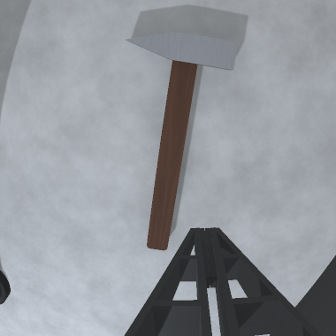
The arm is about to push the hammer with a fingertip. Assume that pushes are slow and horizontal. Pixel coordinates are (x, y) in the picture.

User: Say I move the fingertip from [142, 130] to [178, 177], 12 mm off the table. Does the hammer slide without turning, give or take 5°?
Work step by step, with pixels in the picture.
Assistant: In the picture, it goes mostly down.
The center of mass is at [188, 62].
The push's line passes left of the center of mass.
Pushing down, left of the center of mass, turns it counterclockwise.
Answer: No
